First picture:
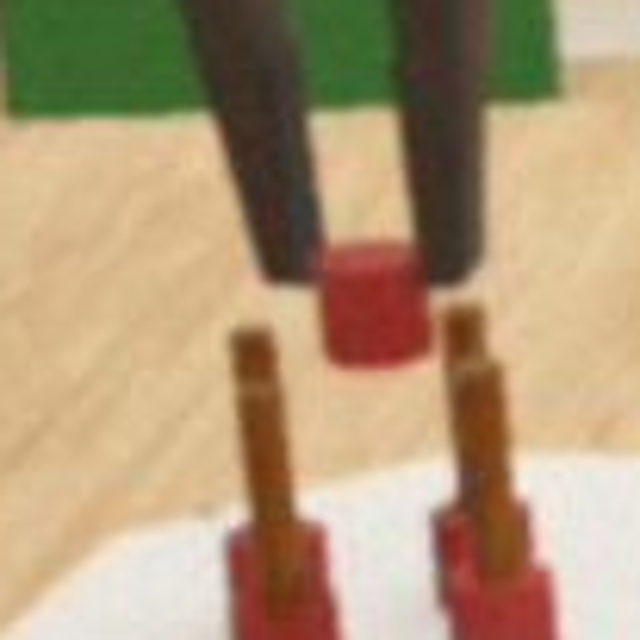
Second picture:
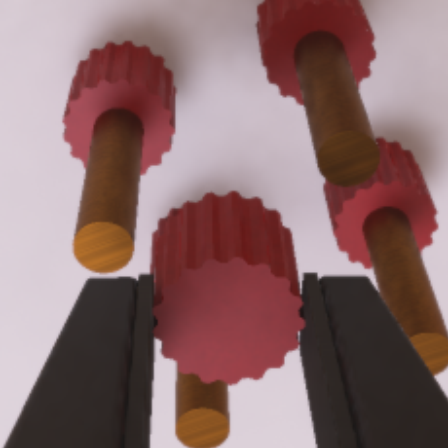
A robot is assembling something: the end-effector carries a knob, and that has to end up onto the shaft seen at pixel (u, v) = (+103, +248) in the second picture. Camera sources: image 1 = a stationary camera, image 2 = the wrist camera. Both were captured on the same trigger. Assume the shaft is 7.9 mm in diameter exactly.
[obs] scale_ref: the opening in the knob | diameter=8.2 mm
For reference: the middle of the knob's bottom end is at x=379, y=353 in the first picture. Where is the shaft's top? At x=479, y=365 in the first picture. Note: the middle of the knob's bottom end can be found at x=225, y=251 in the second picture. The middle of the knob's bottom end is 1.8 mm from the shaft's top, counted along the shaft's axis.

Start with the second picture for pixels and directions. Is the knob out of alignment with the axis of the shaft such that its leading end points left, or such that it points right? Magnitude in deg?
1 degree right
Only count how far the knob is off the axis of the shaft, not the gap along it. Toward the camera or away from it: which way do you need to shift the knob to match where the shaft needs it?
Away
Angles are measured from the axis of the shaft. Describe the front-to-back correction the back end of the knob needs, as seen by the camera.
Leaning away from the camera
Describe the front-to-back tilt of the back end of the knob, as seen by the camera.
Leaning toward the camera
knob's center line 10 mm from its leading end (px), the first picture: x=373, y=291
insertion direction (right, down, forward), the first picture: [0.05, 0.95, 0.32]
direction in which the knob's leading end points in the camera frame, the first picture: [0.05, 0.93, 0.35]
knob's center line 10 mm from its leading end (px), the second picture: x=227, y=294
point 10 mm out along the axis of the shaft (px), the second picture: x=97, y=292
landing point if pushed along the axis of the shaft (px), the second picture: x=225, y=243
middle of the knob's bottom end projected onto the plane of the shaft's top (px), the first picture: x=380, y=365
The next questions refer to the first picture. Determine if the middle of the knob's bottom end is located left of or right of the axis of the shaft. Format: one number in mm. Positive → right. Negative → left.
-15.0
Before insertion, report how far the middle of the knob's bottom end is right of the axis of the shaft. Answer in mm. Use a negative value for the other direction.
-15.0
